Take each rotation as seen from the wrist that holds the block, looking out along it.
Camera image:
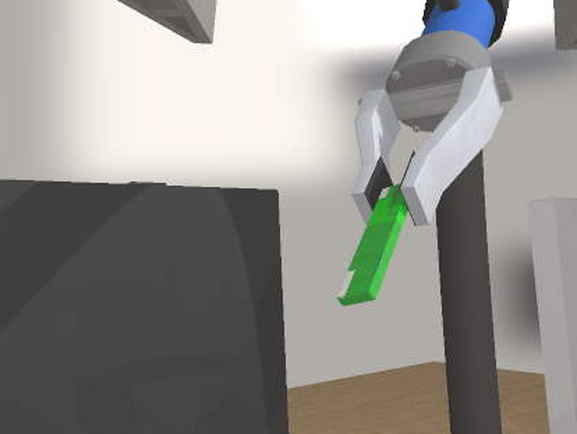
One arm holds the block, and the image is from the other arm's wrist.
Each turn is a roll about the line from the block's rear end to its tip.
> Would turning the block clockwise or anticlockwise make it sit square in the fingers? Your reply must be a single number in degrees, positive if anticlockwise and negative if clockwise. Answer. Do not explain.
+11.0
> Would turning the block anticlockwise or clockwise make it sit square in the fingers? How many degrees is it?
Anticlockwise, 11.0°
